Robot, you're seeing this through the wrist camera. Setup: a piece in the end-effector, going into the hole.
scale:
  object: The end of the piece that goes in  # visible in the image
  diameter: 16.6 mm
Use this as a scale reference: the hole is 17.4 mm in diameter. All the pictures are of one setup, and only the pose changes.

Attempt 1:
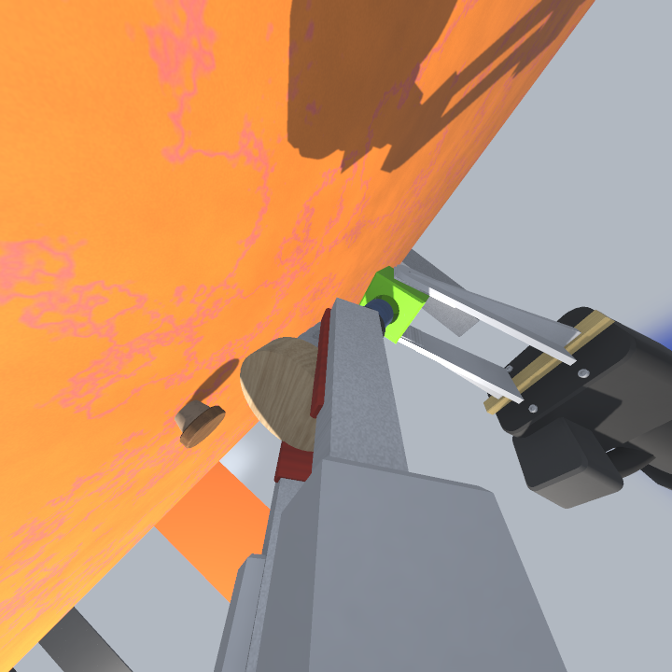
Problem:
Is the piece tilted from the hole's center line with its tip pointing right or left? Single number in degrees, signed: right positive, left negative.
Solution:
1
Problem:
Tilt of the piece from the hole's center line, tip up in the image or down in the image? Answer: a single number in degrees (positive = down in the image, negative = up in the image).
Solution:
-3
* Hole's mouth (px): (383, 310)
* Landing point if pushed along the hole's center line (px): (380, 311)

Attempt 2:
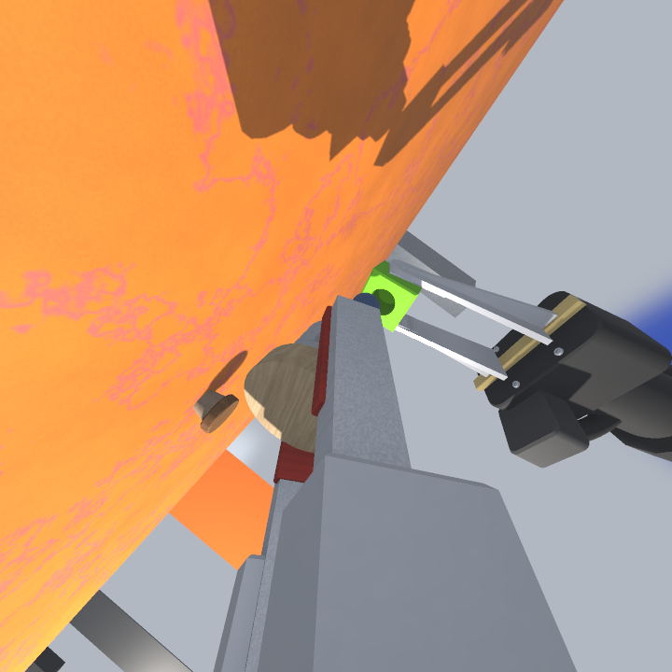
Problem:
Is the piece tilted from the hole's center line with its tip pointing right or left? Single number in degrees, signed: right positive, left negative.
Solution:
-5
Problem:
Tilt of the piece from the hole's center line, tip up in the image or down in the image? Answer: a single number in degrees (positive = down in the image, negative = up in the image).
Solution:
-2
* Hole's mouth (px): (381, 302)
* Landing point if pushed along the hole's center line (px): (375, 296)

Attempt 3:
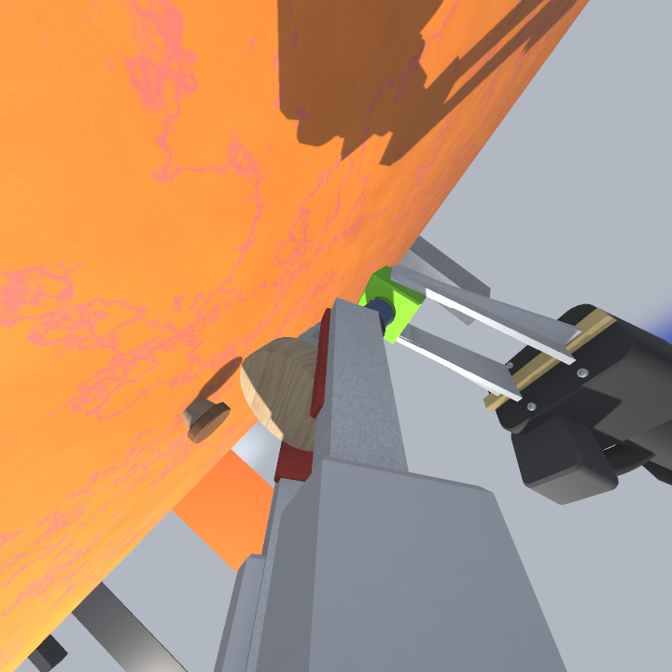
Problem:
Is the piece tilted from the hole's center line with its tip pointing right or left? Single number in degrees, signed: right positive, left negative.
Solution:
0
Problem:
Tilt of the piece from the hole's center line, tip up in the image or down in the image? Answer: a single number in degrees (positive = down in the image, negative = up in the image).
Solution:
0
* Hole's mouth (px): (380, 311)
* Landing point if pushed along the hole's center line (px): (380, 311)

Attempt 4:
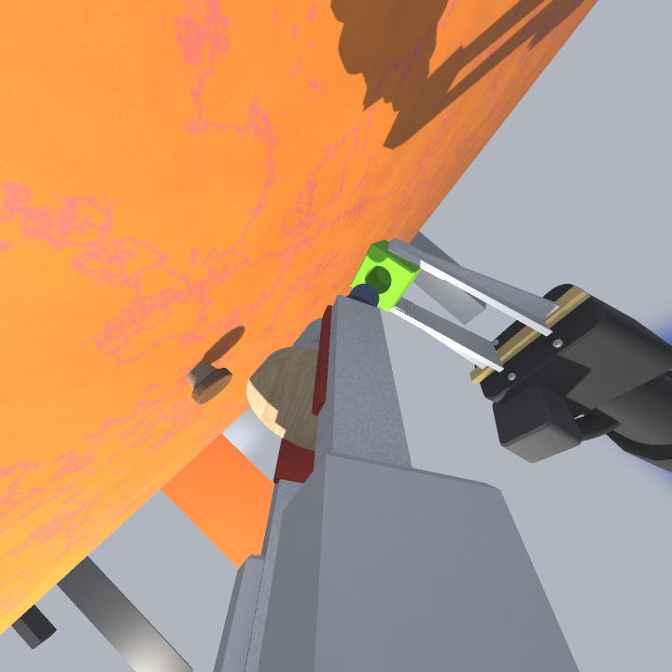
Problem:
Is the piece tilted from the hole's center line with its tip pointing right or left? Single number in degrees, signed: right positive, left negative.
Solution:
-10
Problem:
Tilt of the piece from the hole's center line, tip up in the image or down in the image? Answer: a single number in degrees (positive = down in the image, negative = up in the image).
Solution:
-7
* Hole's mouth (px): (377, 280)
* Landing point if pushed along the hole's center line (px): (378, 287)

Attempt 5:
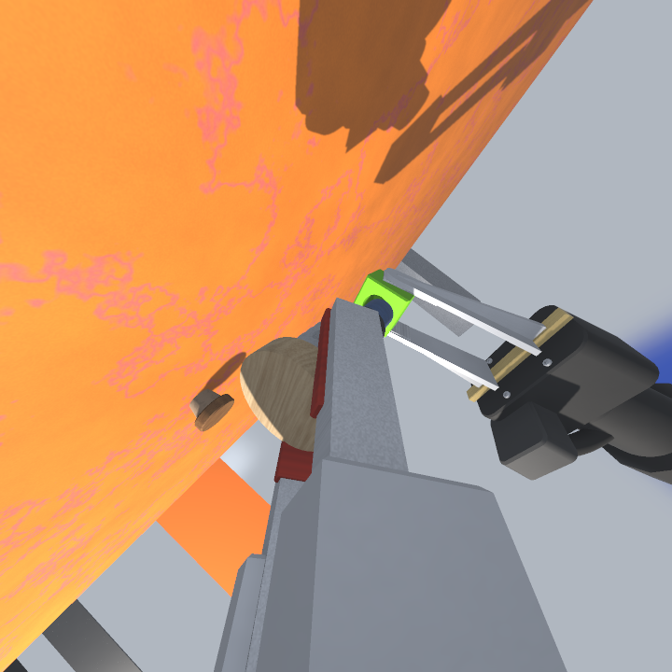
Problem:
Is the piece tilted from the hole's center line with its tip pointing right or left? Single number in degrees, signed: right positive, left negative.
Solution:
1
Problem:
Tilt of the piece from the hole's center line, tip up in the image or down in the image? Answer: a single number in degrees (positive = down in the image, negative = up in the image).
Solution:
-3
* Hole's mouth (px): (374, 307)
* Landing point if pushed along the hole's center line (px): (390, 303)

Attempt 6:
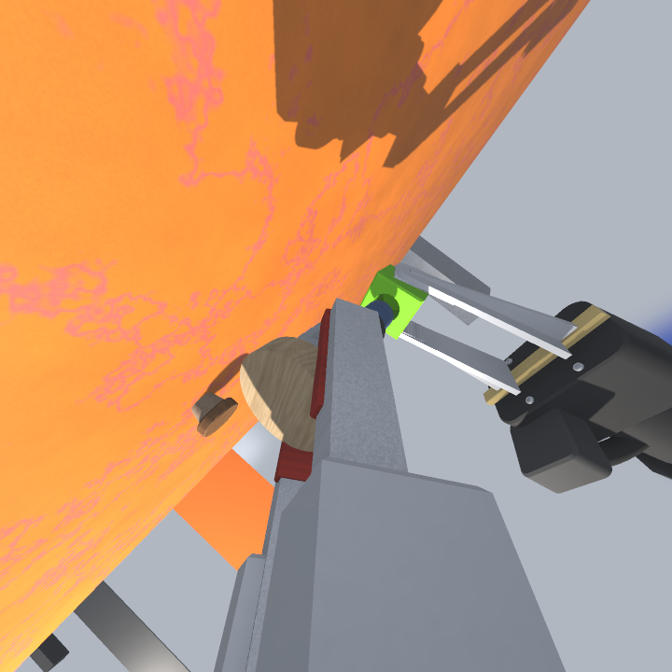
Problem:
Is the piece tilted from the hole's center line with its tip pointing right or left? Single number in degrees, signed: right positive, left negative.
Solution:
0
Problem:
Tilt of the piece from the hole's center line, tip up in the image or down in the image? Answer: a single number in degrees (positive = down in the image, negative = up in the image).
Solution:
1
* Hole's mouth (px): (384, 308)
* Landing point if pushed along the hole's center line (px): (385, 308)

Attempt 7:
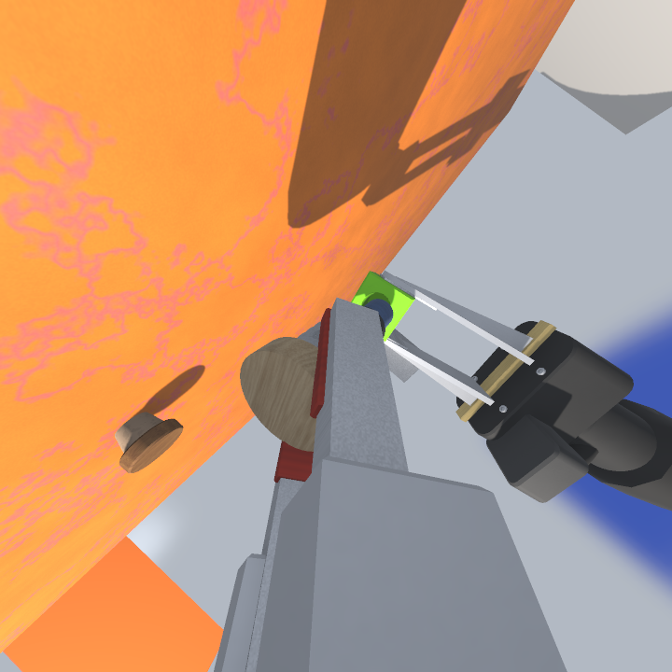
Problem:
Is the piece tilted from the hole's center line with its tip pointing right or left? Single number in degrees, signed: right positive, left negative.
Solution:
12
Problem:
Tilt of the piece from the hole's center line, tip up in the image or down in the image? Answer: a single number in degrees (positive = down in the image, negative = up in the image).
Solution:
-14
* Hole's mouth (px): (375, 307)
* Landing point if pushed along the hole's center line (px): (381, 311)
